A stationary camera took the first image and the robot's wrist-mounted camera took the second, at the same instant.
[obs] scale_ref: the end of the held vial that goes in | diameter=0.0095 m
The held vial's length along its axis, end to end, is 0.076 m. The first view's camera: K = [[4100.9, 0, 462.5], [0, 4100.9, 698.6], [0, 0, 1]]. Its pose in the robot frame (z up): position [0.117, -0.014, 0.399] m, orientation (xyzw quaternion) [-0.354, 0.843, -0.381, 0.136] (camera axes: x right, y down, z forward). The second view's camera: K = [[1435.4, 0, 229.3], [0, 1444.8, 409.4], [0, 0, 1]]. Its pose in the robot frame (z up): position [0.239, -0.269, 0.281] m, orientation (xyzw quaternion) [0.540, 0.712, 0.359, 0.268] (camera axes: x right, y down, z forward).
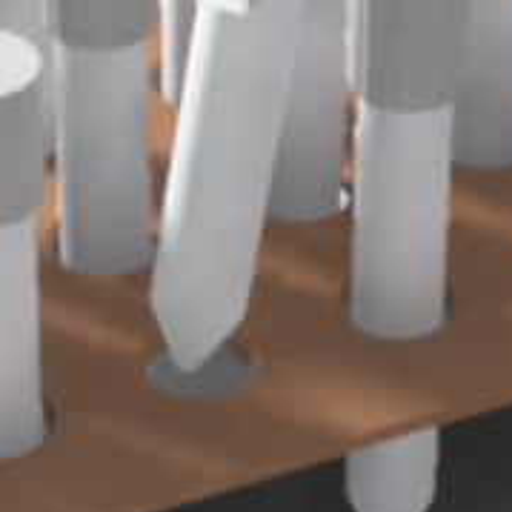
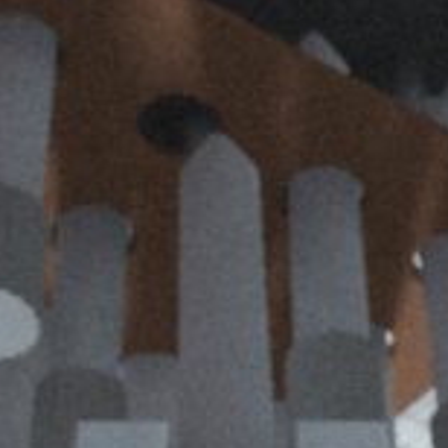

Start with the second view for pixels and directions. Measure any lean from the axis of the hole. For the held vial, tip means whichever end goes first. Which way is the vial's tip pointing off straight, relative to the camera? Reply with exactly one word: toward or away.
away

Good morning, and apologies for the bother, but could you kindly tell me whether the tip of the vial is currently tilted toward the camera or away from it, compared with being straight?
Away

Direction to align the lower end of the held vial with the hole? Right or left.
Left

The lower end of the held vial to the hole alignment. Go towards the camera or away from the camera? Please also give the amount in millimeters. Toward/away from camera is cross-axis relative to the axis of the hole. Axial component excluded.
Away, 1.8 mm

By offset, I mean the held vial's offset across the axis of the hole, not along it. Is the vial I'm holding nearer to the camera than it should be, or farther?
It's nearer than it should be.

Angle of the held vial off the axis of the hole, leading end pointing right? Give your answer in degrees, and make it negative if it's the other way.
-1

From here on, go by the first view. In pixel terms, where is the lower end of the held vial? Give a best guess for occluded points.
x=186, y=363

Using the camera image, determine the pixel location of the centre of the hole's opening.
x=199, y=359

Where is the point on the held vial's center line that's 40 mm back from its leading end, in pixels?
x=242, y=54

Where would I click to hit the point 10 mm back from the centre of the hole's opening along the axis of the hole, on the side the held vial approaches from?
x=199, y=280

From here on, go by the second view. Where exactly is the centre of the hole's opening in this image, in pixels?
x=178, y=131

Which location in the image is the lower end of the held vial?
x=218, y=141

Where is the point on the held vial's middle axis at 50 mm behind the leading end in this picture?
x=226, y=419

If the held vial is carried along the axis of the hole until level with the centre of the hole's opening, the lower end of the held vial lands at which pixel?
x=218, y=121

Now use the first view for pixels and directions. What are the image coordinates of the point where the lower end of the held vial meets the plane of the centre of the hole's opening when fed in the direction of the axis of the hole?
x=187, y=391

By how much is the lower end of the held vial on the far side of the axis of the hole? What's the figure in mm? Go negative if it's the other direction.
-5.2

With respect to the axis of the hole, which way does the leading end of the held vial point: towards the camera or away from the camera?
Away

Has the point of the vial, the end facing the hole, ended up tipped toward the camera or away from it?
Away from it
